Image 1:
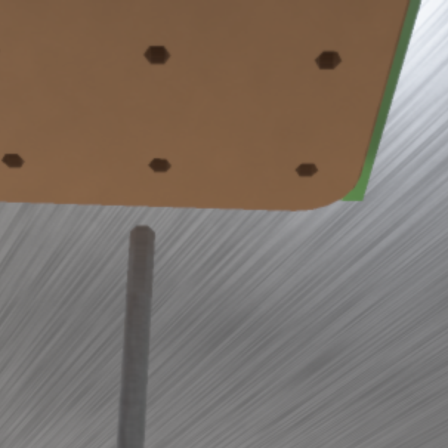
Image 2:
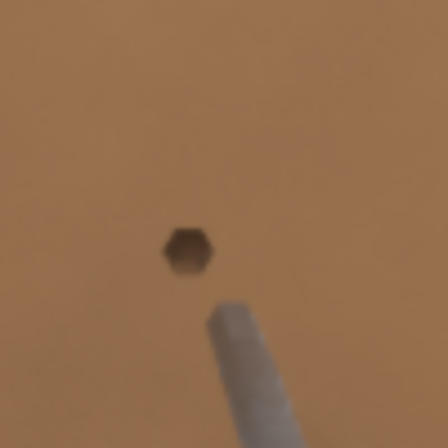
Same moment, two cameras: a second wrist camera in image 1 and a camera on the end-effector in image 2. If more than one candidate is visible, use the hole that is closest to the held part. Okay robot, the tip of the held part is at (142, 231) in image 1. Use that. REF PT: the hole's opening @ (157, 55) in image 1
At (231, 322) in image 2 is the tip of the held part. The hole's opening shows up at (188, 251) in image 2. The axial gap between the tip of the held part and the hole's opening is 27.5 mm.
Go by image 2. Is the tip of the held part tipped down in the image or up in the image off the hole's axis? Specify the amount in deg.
0°
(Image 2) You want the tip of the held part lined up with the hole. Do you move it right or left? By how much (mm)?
Left, 0.7 mm
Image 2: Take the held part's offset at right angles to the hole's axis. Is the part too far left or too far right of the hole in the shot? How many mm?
Right, 0.7 mm
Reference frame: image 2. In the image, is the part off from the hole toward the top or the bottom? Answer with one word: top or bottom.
top
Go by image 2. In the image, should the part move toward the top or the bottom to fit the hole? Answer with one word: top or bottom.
bottom
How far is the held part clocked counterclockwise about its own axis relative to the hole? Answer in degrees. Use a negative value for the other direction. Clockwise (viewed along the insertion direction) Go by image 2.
1
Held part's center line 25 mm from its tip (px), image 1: (132, 409)
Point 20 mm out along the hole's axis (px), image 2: (210, 322)
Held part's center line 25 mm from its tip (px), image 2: (272, 443)
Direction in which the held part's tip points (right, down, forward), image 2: [0.00, -0.15, 0.99]
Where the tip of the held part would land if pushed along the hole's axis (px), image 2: (198, 225)
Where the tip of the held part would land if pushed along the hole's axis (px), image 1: (152, 65)
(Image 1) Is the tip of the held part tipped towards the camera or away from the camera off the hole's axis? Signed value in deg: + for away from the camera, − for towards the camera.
0
